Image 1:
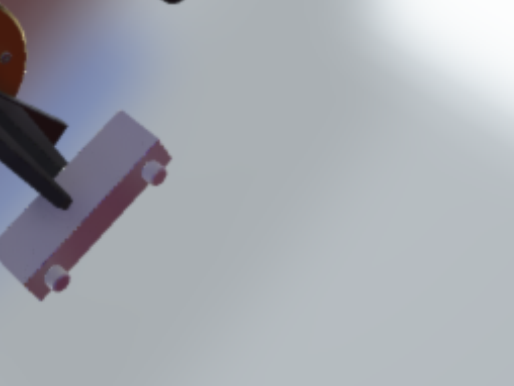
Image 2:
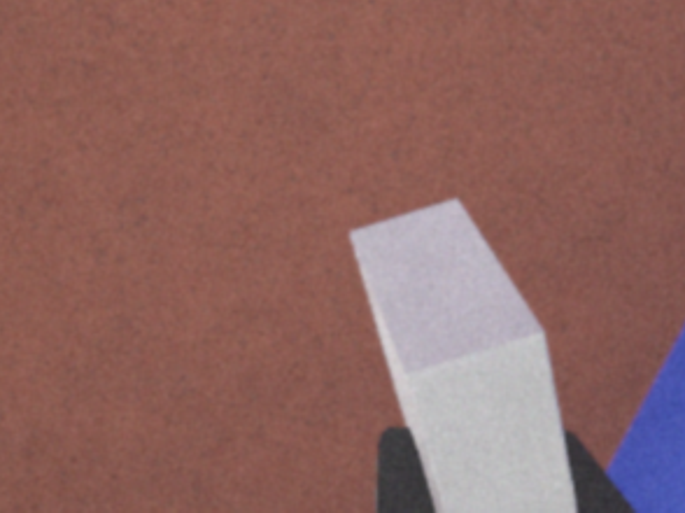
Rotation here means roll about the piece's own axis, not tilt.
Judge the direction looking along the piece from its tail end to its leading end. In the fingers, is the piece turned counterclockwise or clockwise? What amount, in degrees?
17 degrees counterclockwise
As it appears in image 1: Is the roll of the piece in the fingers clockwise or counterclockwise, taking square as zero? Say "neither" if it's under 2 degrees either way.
clockwise
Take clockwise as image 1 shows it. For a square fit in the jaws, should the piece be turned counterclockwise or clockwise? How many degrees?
17 degrees counterclockwise
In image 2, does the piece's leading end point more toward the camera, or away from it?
away
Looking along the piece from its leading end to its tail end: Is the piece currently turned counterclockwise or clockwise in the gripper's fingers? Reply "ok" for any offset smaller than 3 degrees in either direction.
clockwise
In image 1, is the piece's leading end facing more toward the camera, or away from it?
toward
